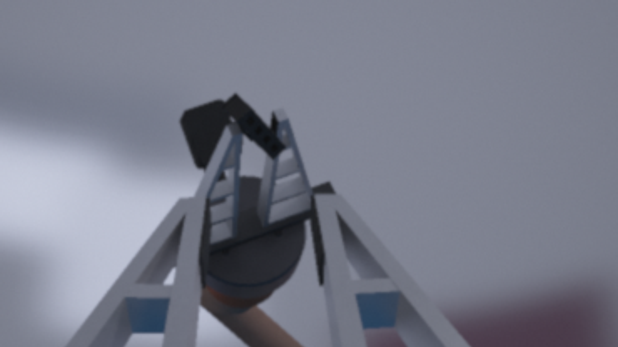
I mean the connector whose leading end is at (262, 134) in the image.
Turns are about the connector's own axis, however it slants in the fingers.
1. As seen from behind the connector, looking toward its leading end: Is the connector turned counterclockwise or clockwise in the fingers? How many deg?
28° clockwise
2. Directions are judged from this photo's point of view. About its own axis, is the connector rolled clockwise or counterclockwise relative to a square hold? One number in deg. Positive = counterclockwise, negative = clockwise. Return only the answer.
28
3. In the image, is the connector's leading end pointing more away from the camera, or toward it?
toward
